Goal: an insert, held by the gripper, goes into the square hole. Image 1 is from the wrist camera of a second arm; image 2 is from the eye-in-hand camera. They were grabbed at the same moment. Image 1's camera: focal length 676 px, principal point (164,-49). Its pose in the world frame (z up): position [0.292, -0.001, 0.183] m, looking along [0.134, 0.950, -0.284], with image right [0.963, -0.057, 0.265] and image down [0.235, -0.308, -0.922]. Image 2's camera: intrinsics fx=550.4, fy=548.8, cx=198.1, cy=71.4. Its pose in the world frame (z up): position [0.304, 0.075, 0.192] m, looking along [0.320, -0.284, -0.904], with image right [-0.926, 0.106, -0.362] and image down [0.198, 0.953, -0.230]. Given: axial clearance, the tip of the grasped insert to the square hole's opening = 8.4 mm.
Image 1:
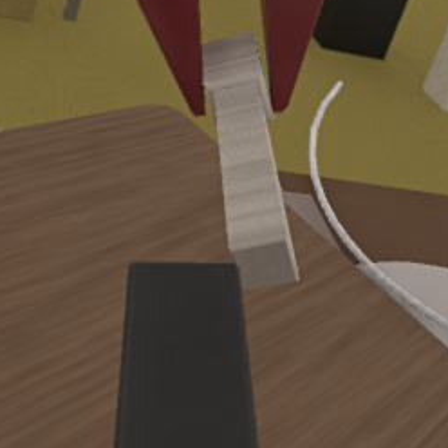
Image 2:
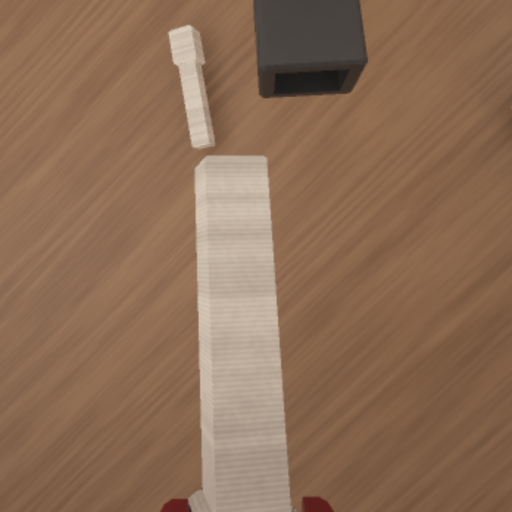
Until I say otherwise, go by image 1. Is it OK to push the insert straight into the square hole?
No. Turn the insert 16° counterclockwise, as seen from its tail end. Move the insert 10 mm left and 4 mm to the near side. Then guide it straight in.

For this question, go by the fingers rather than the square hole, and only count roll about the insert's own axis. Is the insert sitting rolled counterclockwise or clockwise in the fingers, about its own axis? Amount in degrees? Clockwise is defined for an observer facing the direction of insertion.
clockwise, 12°

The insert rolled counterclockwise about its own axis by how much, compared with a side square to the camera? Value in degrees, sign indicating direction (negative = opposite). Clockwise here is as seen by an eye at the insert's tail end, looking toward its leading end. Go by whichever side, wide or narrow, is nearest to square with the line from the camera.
-6
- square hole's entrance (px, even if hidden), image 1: (183,301)
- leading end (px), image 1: (264,266)
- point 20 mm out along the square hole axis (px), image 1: (182,180)
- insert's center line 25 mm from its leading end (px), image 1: (245,141)
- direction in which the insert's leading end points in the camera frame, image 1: [-0.02, 0.36, -0.93]
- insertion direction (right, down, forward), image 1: [-0.02, 0.36, -0.93]
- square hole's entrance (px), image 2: (309,82)
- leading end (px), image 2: (229,160)
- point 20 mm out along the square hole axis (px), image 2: (326,256)
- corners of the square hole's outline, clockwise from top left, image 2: (275,73), (350,69), (339,90), (273,94)
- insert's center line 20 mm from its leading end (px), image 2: (237,338)
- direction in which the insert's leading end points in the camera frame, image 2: [-0.03, -0.94, 0.33]
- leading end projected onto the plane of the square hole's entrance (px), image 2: (226,95)
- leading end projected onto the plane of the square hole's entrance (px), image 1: (273,325)

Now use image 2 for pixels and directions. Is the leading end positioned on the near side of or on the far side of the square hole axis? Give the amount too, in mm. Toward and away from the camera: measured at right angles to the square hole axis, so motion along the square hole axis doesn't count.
far side, 3 mm

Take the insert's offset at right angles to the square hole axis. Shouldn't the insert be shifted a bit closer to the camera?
Yes
